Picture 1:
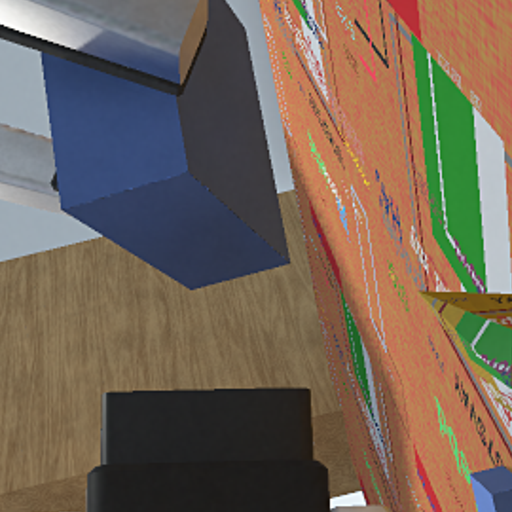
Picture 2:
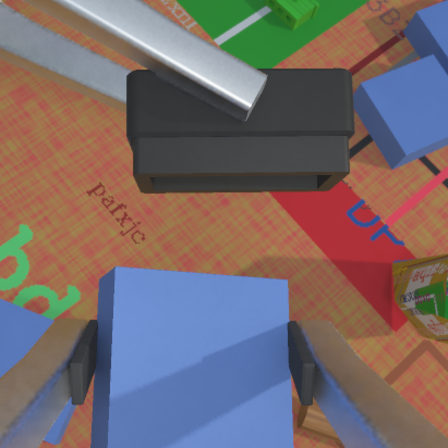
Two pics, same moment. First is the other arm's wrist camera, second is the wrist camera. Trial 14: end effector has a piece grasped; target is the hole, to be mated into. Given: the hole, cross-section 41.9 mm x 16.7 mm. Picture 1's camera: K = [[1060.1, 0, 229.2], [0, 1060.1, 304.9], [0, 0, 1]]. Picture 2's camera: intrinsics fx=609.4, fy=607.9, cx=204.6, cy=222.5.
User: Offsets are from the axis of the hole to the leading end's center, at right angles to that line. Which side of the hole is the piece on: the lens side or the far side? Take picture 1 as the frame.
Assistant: the lens side
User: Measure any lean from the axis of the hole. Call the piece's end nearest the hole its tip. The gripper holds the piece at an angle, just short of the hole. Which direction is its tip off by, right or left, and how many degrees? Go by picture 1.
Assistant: Right, 8 degrees
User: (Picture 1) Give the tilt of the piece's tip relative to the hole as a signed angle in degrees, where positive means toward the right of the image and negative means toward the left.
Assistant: +8°
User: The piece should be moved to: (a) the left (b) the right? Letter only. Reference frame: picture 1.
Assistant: b
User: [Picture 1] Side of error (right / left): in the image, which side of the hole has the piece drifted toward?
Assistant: Left
